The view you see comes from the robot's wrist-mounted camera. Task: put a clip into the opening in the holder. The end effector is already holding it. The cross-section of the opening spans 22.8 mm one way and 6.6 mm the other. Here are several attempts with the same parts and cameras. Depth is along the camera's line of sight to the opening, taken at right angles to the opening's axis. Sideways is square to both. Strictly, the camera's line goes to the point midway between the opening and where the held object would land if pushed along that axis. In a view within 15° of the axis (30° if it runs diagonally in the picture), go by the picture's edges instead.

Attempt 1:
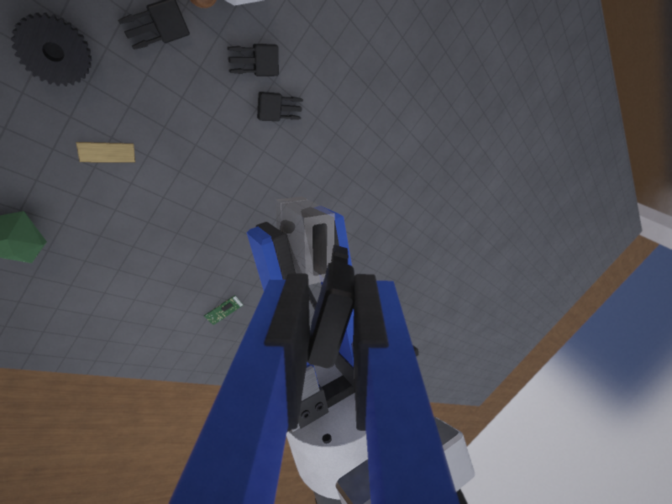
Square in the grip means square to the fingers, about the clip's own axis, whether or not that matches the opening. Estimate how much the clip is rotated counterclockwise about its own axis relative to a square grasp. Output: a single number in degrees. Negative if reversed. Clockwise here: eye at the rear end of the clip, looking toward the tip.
-15
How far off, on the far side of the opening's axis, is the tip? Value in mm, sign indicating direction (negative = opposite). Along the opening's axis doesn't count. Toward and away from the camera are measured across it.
3.7
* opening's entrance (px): (319, 250)
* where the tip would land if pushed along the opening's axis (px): (321, 259)
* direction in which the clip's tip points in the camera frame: [0.02, -0.35, 0.94]

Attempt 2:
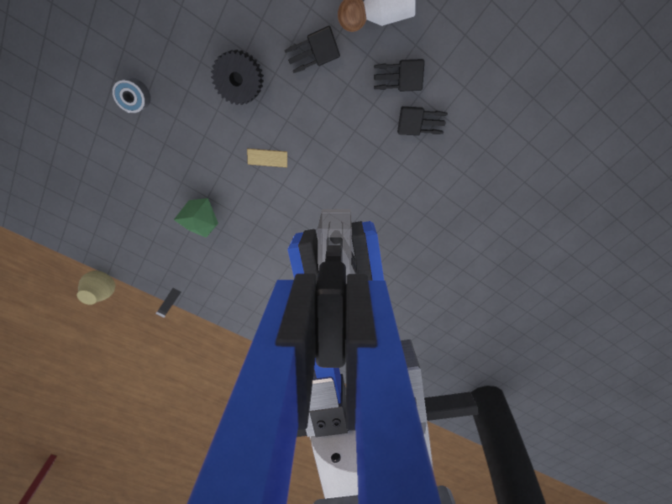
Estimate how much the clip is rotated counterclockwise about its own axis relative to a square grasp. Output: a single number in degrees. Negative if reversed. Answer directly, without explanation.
0
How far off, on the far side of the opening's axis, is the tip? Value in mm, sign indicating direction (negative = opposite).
0.0
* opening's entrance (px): (334, 263)
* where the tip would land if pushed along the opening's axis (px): (334, 263)
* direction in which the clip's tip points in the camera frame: [0.02, -0.35, 0.94]
